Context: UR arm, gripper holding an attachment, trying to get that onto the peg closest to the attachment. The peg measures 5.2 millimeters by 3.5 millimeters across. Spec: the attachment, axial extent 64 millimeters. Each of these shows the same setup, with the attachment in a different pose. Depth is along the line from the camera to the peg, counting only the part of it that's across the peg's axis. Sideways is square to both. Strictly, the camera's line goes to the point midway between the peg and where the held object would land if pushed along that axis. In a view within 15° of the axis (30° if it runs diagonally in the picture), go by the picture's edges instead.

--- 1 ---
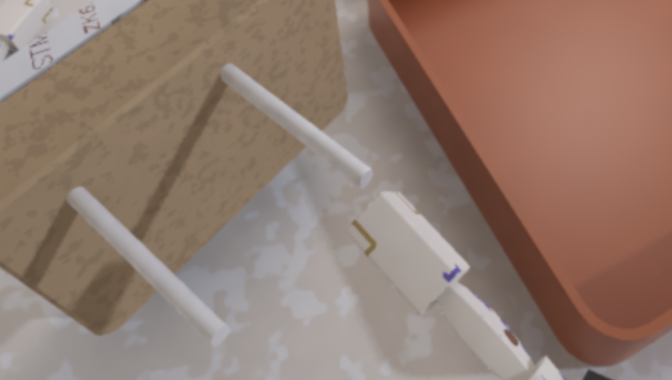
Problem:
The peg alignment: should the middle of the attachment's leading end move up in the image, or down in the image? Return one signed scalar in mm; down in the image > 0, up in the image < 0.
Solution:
-4.0

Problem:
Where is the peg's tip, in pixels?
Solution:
(366, 178)

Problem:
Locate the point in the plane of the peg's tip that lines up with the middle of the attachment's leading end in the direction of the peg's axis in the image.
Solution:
(354, 196)

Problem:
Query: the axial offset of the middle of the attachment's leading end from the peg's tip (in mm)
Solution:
4.7 mm

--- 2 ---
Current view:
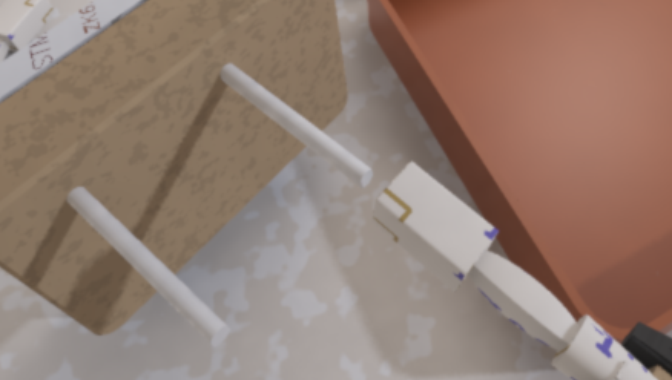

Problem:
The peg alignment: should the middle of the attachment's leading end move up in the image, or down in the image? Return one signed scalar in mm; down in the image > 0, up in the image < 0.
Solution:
0.9

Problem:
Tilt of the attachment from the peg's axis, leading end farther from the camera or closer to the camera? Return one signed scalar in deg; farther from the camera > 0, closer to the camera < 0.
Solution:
-5.8

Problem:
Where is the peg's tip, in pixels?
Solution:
(366, 178)

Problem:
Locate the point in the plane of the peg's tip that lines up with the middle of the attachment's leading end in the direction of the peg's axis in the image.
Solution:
(364, 170)

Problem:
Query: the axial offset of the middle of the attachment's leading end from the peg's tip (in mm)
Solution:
6.8 mm

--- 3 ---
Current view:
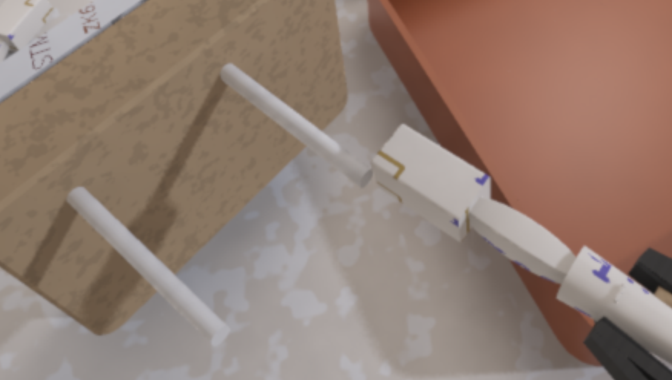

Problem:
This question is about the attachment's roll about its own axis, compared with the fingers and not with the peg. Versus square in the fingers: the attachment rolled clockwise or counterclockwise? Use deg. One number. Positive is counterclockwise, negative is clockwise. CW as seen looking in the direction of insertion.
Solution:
0.2

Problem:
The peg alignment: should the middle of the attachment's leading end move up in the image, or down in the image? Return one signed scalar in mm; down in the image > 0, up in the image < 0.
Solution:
6.3

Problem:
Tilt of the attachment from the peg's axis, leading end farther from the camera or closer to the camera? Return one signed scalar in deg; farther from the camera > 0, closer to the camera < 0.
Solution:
2.3

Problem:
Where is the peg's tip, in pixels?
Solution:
(366, 178)

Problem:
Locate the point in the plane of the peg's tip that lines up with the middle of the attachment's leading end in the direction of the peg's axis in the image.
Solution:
(386, 152)

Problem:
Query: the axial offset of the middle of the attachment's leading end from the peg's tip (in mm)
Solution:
1.0 mm

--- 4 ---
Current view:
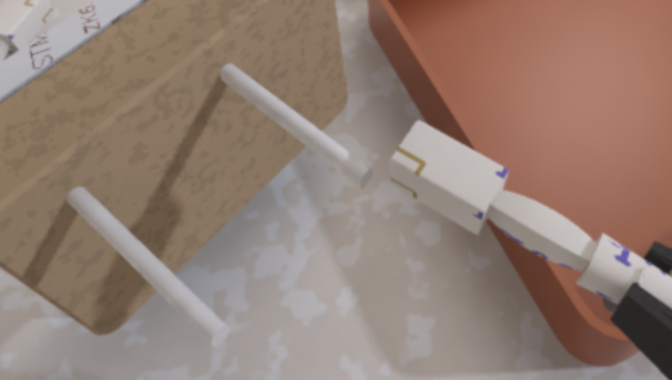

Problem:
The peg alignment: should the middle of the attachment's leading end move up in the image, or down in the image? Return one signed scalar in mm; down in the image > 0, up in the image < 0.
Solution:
8.4

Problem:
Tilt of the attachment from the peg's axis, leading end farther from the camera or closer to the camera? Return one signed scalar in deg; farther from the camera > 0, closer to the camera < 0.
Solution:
-4.7

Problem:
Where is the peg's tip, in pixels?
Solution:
(366, 178)

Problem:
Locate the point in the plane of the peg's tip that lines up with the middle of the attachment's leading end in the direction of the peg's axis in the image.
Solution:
(393, 144)

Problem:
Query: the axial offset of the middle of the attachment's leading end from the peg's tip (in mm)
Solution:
2.6 mm

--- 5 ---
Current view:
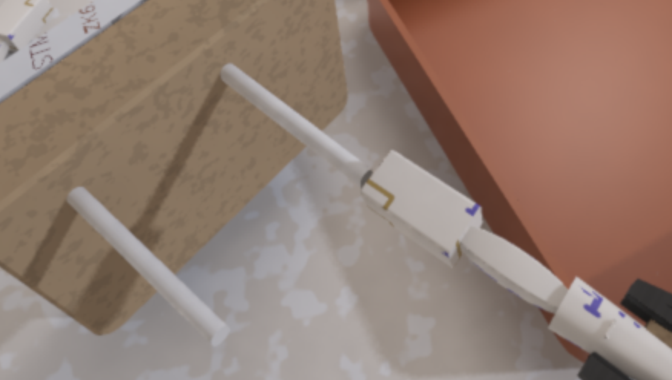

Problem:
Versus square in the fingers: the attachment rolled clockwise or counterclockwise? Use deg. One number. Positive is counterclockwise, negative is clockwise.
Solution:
0.0

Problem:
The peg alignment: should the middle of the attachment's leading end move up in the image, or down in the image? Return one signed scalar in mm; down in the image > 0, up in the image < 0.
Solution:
1.4

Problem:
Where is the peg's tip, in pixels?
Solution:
(366, 178)

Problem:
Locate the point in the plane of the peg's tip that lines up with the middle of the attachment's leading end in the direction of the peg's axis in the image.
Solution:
(370, 172)

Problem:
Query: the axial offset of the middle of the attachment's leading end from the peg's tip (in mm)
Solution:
2.5 mm
